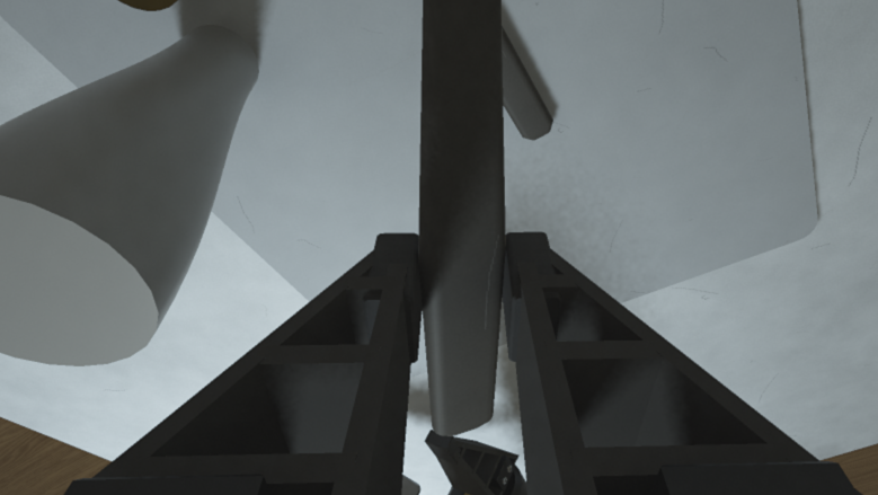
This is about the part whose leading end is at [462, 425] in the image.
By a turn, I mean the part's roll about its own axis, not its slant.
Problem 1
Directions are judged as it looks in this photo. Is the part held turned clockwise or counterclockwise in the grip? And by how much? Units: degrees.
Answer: Counterclockwise, 18 degrees

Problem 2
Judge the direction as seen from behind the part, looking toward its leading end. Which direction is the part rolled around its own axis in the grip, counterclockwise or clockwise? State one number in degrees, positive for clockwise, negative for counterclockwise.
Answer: -18

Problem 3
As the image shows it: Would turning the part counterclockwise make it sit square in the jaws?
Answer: No
